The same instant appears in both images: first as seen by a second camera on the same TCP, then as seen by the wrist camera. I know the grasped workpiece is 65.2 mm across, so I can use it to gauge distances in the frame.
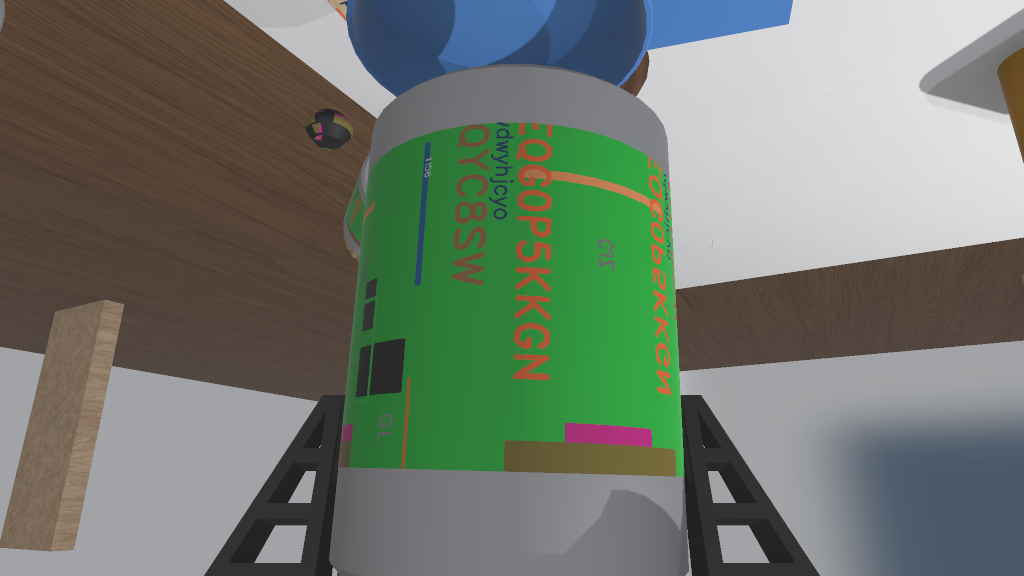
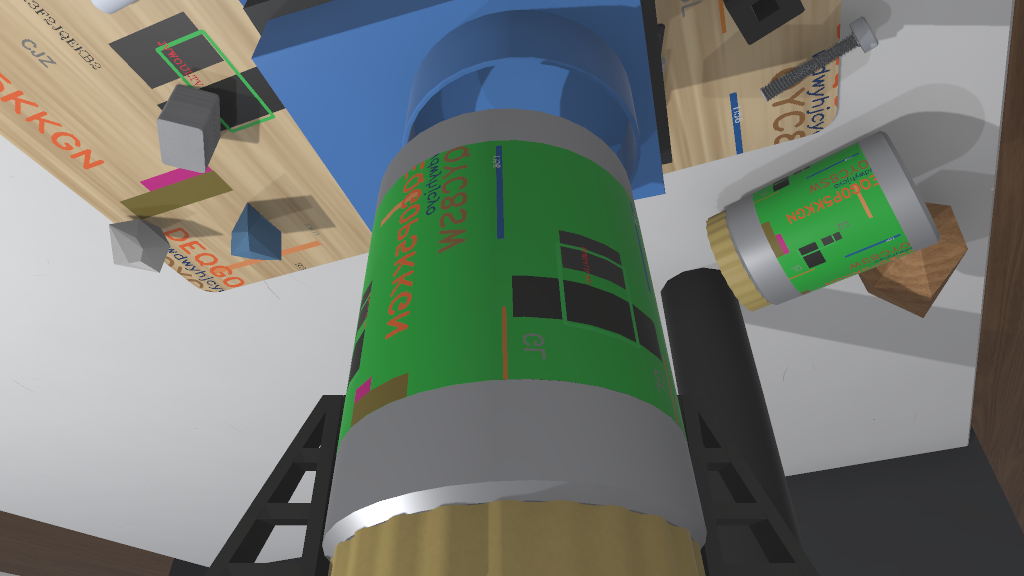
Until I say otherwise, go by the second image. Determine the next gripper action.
Shift the grasped workpiece 4.4 mm right and 5.6 mm to the far side. Then push it straight in.
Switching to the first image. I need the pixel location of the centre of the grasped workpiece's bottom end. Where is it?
[519, 148]
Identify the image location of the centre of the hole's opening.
[500, 43]
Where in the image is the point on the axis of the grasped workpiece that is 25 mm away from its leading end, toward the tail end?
[516, 252]
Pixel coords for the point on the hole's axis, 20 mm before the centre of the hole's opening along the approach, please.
[499, 118]
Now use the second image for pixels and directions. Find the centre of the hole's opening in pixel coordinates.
[521, 164]
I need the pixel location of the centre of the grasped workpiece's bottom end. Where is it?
[505, 210]
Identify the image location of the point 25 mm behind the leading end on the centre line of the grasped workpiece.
[507, 284]
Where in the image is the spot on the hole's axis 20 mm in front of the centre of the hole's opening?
[521, 213]
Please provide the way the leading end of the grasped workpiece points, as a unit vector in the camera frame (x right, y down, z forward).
[-0.03, -0.77, 0.63]
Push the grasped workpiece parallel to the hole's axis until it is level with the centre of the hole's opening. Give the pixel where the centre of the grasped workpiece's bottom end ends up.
[506, 149]
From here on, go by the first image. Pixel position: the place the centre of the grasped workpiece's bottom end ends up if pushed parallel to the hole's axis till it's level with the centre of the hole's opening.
[519, 59]
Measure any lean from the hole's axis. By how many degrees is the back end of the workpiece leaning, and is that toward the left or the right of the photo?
2°, toward the left.
